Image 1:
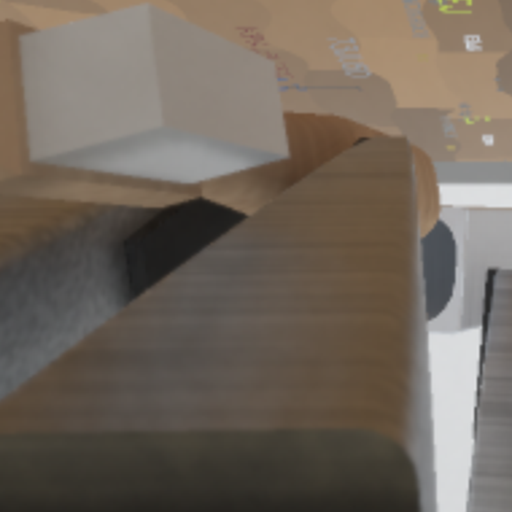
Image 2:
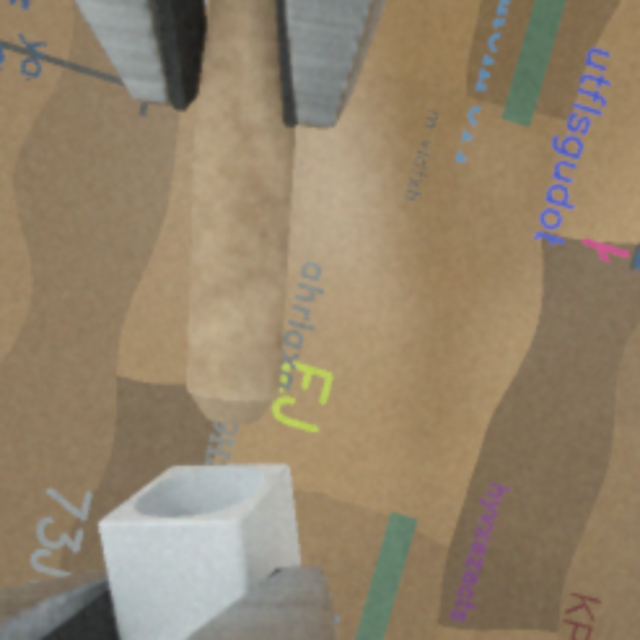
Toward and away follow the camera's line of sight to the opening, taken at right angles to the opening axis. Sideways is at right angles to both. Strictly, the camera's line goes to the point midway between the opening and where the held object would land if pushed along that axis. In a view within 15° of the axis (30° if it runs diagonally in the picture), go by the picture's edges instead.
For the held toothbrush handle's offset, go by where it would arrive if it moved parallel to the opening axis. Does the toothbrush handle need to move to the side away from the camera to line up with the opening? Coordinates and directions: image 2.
No

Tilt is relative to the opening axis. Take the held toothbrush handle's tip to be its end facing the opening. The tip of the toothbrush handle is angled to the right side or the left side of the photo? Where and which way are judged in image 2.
It is angled to the left side.

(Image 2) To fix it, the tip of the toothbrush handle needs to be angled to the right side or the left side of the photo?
It needs to be angled to the right side.

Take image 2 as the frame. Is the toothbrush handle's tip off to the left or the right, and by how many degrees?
The left, 9.3°

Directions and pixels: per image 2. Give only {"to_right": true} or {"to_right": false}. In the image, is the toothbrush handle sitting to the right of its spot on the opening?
{"to_right": true}
